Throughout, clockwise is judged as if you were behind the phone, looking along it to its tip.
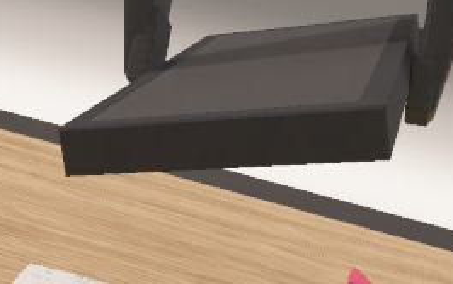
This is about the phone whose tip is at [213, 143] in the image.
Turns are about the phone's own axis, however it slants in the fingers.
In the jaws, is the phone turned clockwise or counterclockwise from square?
clockwise
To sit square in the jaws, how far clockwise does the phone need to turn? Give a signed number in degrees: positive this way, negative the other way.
-11.0
